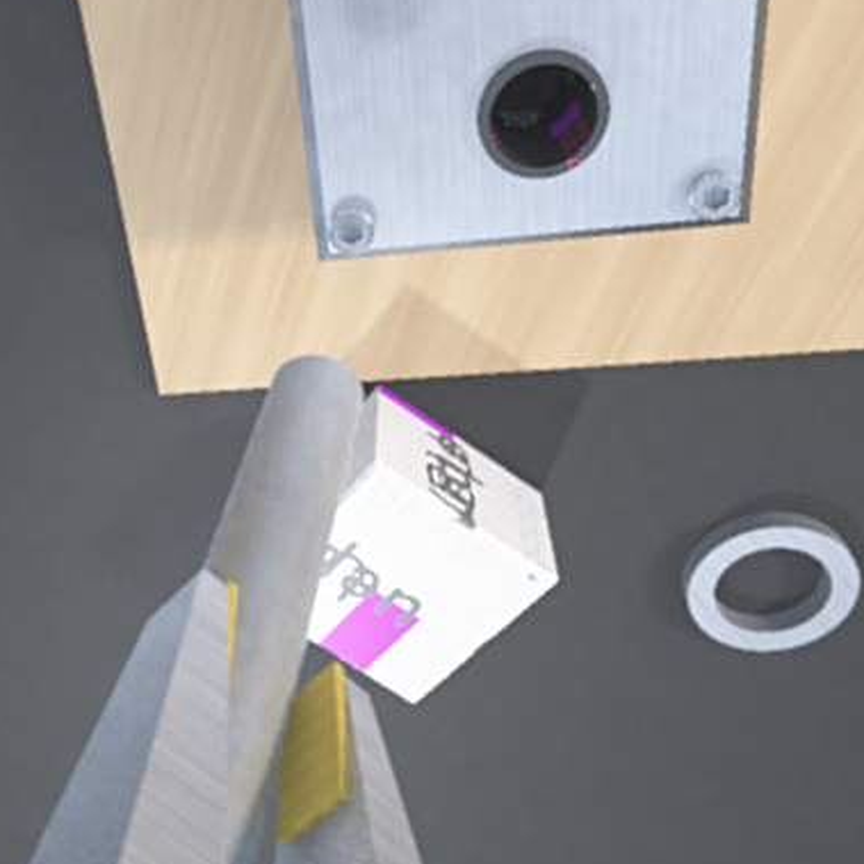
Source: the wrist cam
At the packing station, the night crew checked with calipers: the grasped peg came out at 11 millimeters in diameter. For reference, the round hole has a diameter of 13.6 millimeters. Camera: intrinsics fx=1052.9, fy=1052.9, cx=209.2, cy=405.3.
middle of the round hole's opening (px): x=543, y=117
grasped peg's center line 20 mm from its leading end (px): x=284, y=502
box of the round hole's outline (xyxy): [489, 63, 598, 168]
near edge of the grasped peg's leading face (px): x=310, y=354
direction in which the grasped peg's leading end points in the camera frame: [0.25, -0.56, 0.79]
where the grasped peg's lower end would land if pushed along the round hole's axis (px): x=333, y=281
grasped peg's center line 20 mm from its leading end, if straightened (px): x=302, y=490
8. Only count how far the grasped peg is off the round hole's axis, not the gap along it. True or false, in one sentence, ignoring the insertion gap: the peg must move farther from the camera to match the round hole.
False, it must not move farther from the camera.
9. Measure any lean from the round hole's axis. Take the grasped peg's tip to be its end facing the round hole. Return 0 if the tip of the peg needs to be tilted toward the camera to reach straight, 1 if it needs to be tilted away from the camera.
1
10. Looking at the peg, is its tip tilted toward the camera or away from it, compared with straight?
toward
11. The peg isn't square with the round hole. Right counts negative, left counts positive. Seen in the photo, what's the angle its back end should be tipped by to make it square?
-6°
